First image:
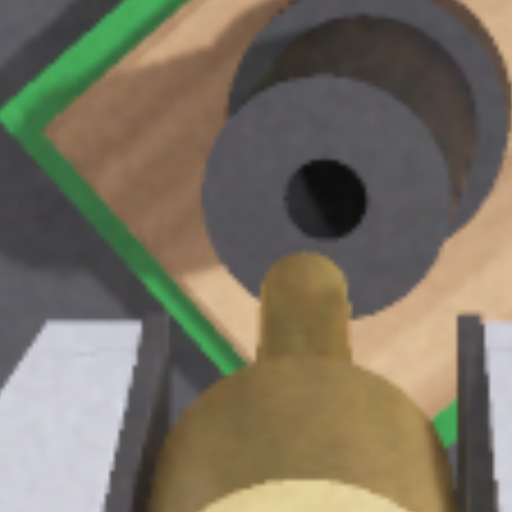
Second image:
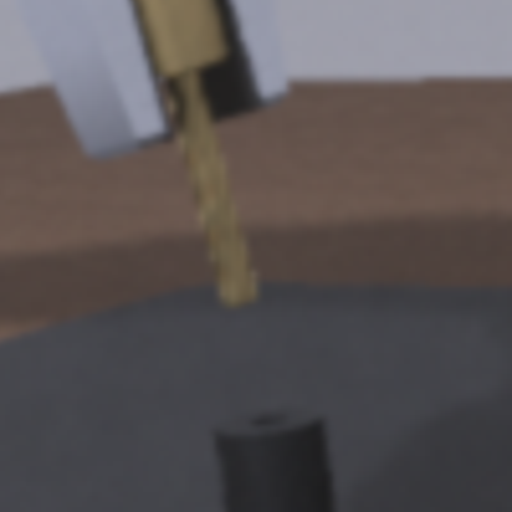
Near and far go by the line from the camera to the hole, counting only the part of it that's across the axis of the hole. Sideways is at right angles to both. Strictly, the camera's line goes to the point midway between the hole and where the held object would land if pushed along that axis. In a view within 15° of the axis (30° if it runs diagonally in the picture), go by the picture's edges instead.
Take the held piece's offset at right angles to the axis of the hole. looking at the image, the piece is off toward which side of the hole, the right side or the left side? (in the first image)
the right side

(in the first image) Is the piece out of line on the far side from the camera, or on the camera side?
On the far side from the camera, 0.6 mm.

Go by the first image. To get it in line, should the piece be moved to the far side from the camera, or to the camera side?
To the camera side, 0.6 mm.

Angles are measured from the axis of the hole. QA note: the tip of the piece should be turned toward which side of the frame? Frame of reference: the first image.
Right
